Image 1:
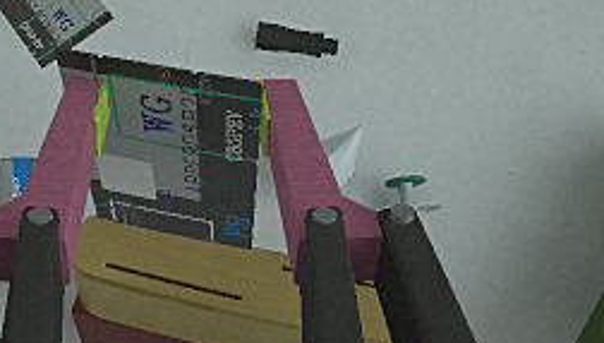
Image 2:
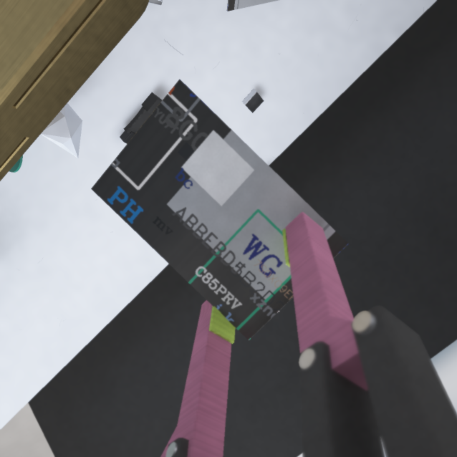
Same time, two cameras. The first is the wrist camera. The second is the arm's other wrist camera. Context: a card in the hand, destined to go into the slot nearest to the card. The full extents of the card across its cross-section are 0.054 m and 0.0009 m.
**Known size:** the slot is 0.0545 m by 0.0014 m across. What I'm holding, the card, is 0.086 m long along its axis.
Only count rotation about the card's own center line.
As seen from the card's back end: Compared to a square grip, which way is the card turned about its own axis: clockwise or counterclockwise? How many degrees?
clockwise, 15°
